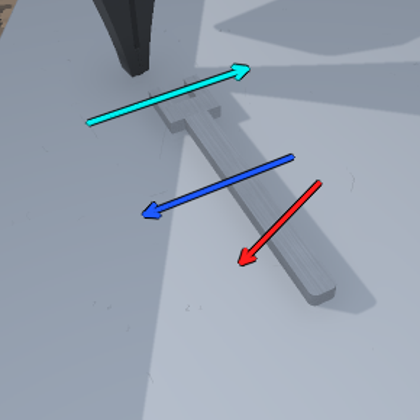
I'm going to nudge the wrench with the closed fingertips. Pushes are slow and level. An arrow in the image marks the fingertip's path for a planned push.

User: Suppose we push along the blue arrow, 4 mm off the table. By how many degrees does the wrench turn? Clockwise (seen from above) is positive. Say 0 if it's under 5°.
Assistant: 37
